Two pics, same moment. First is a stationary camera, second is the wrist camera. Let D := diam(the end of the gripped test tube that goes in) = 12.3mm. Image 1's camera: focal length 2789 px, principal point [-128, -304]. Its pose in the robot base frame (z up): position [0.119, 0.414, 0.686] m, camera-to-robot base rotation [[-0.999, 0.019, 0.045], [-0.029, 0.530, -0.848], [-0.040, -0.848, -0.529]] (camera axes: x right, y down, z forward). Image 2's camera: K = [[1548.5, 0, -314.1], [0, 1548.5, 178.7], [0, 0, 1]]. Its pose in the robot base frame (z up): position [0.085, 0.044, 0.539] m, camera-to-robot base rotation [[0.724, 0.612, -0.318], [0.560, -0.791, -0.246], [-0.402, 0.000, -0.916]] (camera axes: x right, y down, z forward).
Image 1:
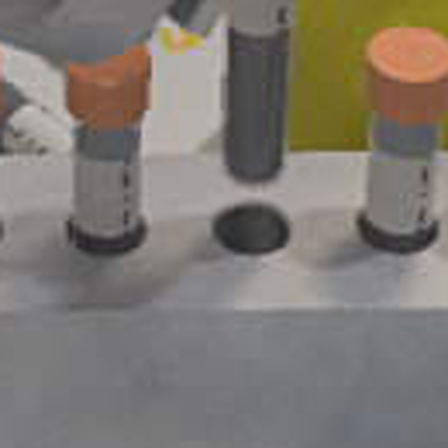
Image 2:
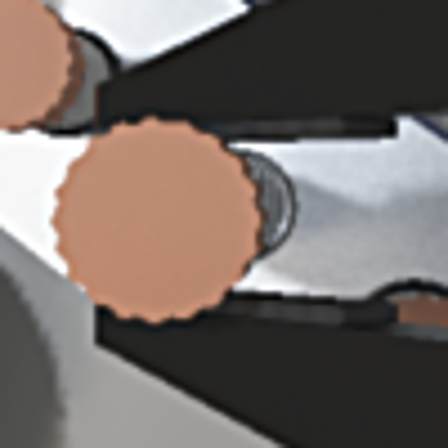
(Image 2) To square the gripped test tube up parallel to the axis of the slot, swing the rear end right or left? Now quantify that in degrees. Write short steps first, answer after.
Tip at [229, 205]
50 mm back along its center line: [183, 214]
If it were straight, that would be at [183, 214]
The difference has a component of 0.0 px right
At about 11.78 px/mm, that's 0.0 / 11.78 = 0.0 mm
Its rear end leans asin(0.0 / 50) = 0° that way
Answer: 0°
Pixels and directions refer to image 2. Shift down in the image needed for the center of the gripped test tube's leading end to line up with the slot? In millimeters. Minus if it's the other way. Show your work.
Tip at [229, 205], slot at [233, 206]
Gap along the axis ≈ 14.4 mm
Pushed straight in, it lands at [238, 203]
Its miss has a component of 2.4 px up in the image
Scale that way ≈ 7.88 px/mm
Offset = 2.4 / 7.88 = 0.3 mm
Answer: +0.3
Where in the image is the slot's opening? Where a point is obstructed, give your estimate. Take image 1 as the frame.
[251, 227]
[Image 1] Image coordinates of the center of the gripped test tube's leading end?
[252, 169]
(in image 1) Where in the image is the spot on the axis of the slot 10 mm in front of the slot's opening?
[253, 185]
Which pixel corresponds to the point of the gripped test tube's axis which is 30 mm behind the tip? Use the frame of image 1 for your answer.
[257, 39]
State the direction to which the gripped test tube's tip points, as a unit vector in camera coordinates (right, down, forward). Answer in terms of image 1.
[0.04, 0.85, 0.53]
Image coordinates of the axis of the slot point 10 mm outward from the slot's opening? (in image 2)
[226, 207]
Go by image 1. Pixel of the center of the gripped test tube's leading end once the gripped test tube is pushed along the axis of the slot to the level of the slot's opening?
[249, 229]
